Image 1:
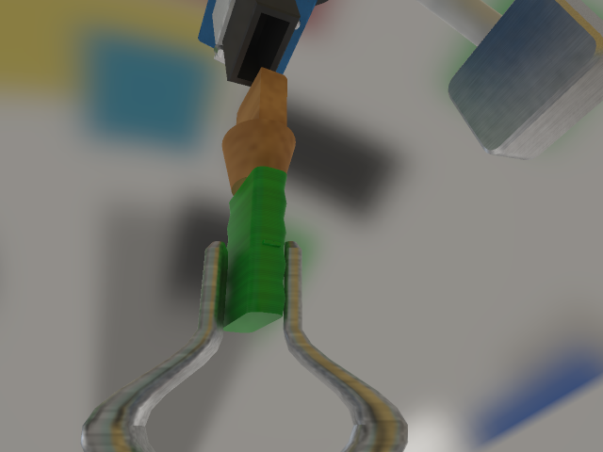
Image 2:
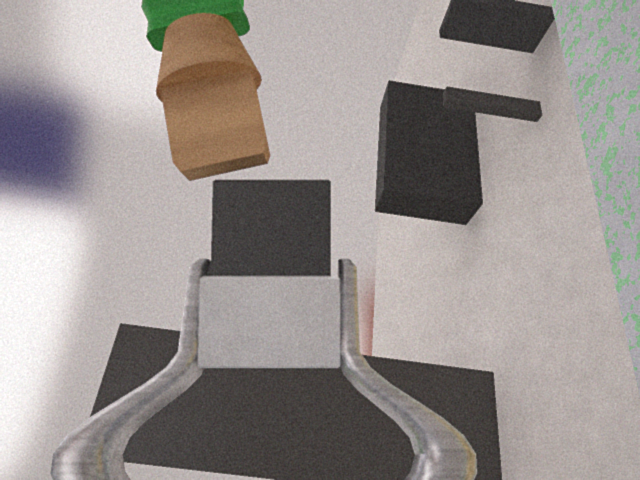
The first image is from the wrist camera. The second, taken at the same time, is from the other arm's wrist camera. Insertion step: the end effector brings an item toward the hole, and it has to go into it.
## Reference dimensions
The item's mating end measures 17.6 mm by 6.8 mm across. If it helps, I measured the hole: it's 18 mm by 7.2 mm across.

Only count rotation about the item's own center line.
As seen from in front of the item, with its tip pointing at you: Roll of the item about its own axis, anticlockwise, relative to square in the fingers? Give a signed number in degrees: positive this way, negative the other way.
26
